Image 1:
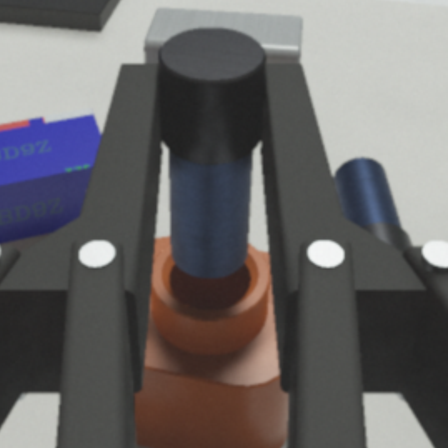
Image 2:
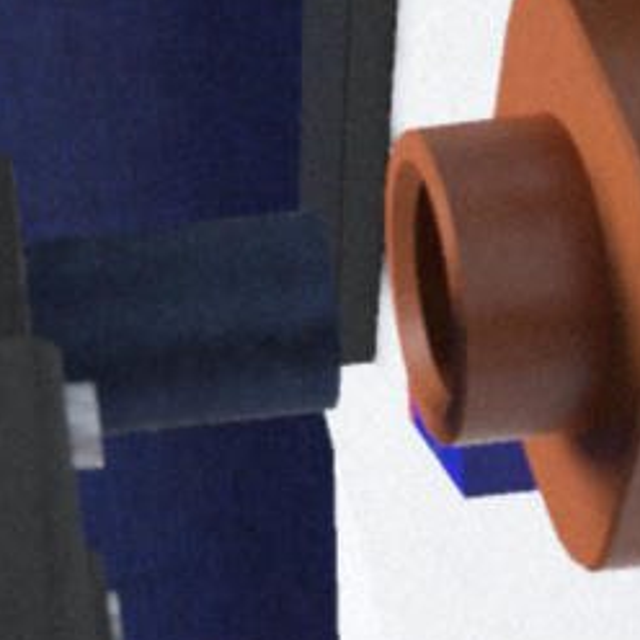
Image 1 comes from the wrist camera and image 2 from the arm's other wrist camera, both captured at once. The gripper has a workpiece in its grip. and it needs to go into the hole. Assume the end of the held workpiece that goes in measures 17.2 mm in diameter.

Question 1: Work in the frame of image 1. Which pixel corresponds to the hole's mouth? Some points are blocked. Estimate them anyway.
[210, 272]

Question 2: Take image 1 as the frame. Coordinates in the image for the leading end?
[209, 249]

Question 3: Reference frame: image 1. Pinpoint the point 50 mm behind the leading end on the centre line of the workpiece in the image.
[212, 53]

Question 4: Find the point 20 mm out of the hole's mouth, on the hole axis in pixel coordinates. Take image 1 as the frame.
[210, 206]

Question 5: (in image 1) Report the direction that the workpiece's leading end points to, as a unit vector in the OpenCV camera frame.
[-0.01, 0.83, 0.56]

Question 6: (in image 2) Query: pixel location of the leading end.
[321, 309]

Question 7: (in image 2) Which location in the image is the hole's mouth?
[420, 288]

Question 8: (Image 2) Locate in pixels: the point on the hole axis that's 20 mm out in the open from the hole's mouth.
[185, 316]

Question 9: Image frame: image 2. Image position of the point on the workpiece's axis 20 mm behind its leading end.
[86, 335]

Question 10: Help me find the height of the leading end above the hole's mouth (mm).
8.6 mm

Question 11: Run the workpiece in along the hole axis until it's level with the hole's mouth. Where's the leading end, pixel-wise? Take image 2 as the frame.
[423, 297]

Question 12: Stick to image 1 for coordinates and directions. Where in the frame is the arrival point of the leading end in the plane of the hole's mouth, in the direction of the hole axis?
[209, 276]

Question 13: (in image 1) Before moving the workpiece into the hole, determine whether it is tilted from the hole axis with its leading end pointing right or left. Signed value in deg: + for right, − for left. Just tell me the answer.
0

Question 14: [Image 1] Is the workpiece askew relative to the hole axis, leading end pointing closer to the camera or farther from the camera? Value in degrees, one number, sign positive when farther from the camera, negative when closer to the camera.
0

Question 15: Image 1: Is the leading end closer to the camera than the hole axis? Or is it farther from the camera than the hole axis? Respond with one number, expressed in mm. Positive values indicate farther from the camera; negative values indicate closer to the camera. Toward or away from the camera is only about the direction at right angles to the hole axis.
-1.2

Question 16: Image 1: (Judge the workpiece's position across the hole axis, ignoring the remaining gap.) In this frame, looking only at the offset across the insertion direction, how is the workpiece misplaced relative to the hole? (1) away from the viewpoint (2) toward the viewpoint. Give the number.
2

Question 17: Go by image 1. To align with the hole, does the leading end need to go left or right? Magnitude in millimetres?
right, 0.2 mm
